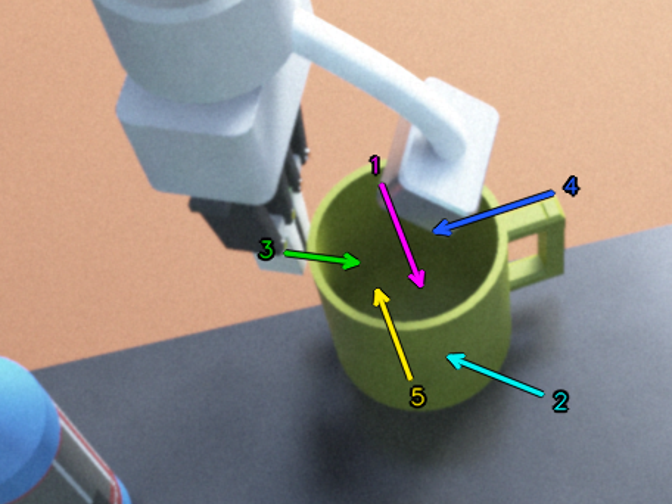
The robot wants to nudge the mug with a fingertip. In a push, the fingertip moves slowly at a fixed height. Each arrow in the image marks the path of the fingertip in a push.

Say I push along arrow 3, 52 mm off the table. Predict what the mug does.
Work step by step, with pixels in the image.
The push goes from (286, 253) to (356, 262).
In the image, it goes mostly right.
The center of mass is at (428, 291). Projected to the push's height, it's at (425, 272).
The push's line passes through the center of mass.
Pushing right, through the center of mass, slides it with almost no turn.
Answer: It slides along with almost no turn.
